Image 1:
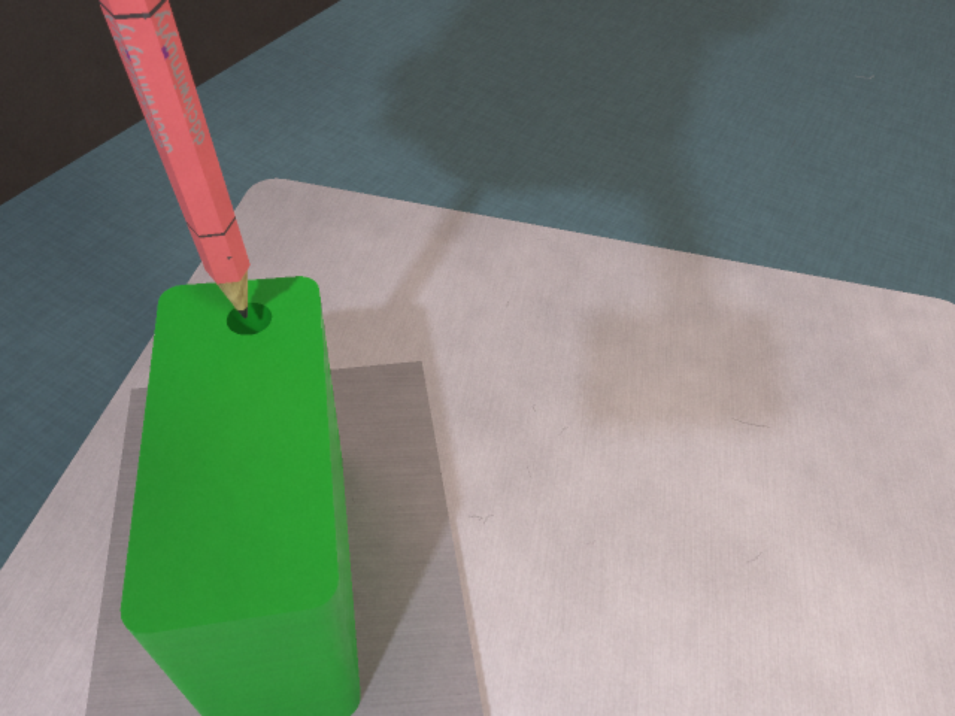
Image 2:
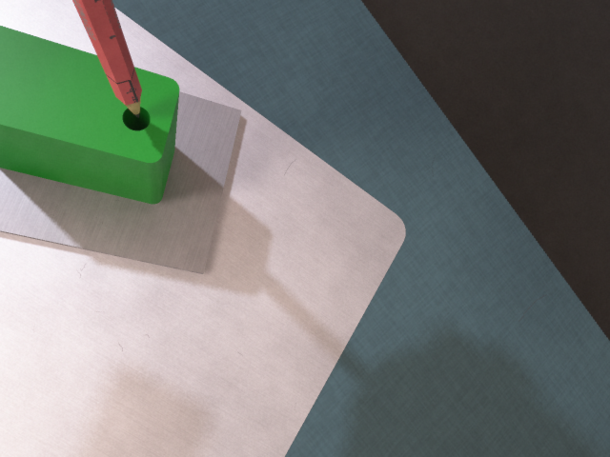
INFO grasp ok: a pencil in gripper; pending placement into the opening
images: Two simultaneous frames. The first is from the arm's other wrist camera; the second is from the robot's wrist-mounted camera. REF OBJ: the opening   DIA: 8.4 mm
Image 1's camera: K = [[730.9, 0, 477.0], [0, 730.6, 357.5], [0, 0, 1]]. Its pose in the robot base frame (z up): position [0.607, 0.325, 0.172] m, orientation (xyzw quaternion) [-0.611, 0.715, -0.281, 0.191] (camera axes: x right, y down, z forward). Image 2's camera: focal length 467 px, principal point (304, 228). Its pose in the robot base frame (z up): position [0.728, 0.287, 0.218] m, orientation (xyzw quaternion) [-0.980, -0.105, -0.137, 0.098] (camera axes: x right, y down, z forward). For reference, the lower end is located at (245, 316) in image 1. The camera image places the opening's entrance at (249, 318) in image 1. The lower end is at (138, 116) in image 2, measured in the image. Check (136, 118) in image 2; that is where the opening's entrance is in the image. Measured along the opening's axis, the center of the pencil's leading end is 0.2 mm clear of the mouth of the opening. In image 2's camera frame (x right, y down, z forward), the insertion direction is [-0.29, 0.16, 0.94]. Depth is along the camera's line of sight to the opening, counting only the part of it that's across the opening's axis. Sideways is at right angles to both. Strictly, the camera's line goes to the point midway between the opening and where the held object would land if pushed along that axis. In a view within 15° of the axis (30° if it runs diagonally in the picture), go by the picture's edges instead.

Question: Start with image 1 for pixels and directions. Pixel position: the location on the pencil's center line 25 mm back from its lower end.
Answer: (213, 227)
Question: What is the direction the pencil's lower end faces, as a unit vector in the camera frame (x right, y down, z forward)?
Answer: [-0.07, 0.53, 0.85]
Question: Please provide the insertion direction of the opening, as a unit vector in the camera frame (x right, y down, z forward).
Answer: [-0.07, 0.64, 0.77]
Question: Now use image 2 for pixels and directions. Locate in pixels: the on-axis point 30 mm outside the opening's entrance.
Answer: (130, 73)
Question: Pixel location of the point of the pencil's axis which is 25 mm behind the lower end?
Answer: (121, 74)
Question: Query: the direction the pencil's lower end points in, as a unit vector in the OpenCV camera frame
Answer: [-0.17, 0.22, 0.96]
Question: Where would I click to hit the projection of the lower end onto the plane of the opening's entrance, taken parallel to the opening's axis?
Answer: (138, 116)
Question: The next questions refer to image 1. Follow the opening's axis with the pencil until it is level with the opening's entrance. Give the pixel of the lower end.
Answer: (245, 317)
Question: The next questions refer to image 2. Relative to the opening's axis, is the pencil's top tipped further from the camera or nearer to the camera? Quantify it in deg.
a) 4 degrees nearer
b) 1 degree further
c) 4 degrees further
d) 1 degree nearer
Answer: c
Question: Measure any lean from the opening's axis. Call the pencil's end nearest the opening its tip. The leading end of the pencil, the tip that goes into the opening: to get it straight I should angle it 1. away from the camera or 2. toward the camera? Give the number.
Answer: 1
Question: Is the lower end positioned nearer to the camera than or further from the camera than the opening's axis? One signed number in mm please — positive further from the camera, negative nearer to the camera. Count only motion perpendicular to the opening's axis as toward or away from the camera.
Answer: 0.5
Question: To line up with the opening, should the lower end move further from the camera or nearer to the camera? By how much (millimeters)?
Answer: 0.5 mm nearer
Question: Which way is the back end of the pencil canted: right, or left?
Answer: It's canted left.
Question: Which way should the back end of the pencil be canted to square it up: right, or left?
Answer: It should be canted right.
